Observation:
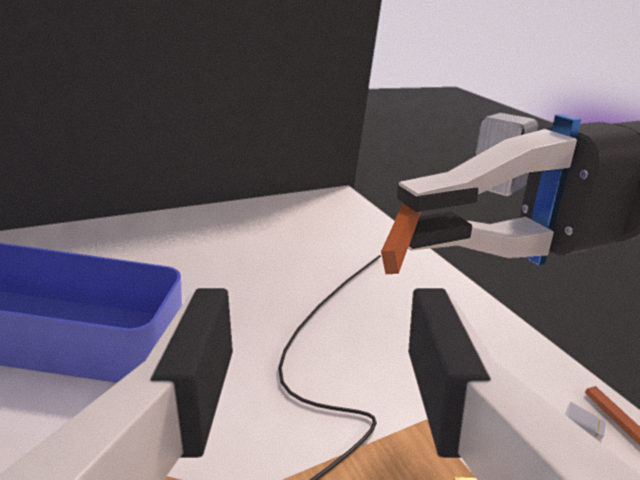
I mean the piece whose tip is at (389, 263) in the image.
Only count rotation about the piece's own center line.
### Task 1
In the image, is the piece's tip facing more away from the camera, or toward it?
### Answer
toward
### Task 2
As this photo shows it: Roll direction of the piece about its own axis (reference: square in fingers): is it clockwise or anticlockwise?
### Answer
anticlockwise
